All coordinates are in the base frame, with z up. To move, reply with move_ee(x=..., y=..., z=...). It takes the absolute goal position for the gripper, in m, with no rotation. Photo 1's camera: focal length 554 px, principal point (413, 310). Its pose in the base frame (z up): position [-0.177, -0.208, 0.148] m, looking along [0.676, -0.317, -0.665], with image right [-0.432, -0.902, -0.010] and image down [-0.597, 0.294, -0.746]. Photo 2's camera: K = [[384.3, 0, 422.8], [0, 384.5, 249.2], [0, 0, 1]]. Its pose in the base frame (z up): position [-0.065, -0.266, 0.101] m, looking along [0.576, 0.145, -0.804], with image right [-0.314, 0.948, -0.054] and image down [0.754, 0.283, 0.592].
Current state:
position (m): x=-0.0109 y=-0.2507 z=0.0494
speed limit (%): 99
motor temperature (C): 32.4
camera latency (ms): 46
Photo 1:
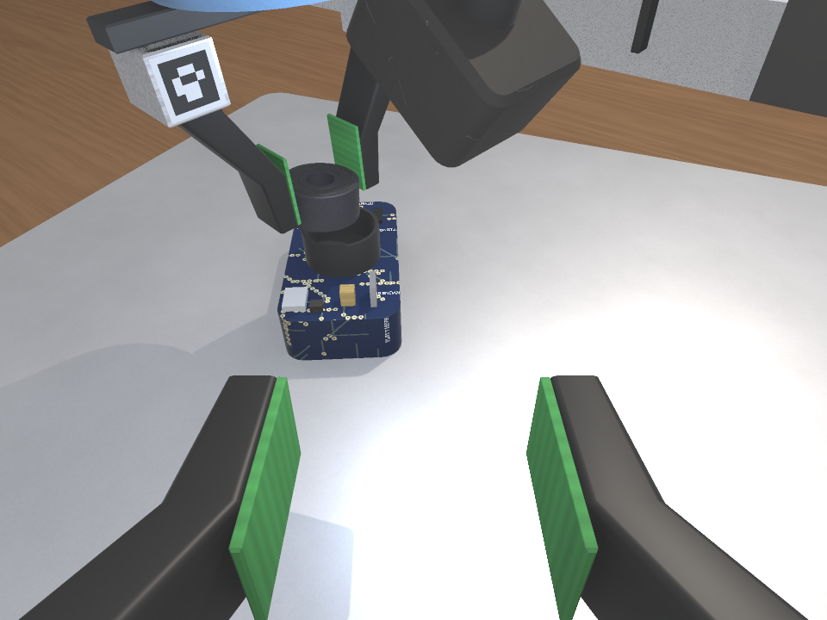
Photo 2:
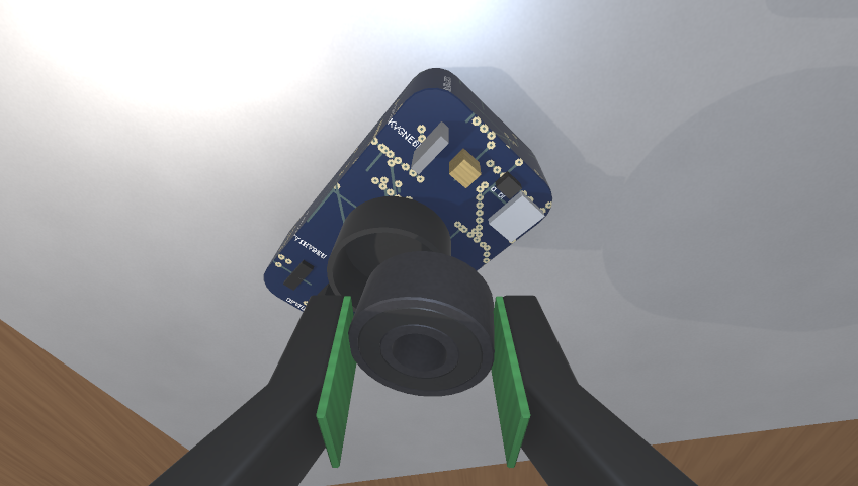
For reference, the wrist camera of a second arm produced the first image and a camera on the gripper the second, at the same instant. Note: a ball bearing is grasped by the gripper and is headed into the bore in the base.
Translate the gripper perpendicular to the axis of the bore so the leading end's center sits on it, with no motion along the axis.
move_ee(x=-0.0044, y=-0.2587, z=0.0494)
